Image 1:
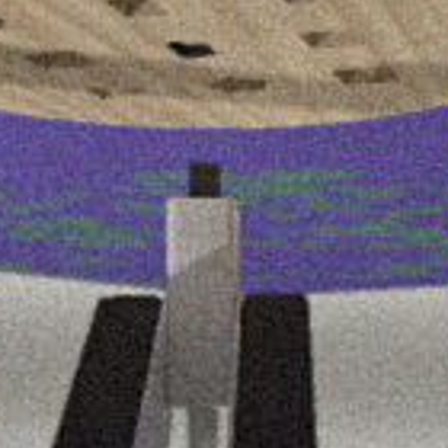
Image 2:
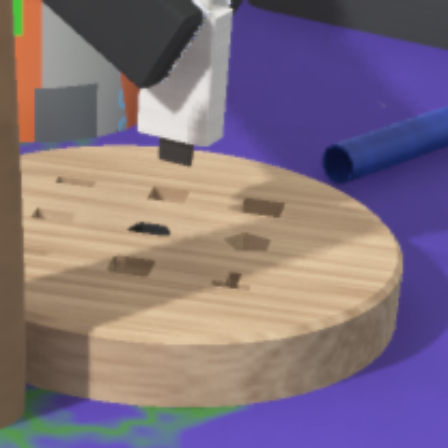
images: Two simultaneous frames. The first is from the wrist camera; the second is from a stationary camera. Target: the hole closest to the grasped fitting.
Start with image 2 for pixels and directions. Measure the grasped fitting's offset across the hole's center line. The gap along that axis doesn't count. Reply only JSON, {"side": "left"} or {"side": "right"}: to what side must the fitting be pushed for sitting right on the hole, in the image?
{"side": "left"}

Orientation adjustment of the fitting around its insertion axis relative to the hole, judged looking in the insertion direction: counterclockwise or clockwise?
counterclockwise

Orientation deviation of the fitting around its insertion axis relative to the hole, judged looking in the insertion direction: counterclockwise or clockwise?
clockwise
